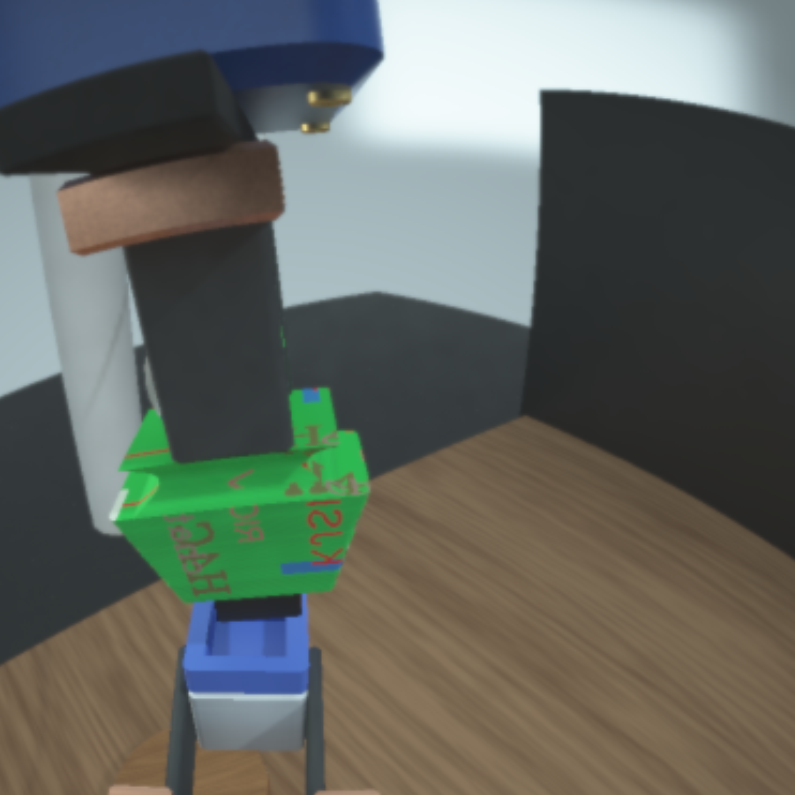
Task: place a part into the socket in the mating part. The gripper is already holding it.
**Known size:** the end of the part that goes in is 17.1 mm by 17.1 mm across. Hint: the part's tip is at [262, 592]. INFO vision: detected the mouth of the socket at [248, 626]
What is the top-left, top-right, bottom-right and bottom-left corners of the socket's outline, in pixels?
[214, 601], [286, 601], [286, 654], [206, 654]
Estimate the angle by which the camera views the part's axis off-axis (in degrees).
49
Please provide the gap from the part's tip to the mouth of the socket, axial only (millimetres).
10.0
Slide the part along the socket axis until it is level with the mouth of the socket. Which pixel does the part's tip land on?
[263, 626]
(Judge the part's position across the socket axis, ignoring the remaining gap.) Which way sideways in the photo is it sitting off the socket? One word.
right
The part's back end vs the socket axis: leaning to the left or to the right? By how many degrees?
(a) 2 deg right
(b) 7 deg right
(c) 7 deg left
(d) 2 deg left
c
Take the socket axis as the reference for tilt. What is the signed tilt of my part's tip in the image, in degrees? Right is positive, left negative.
7°
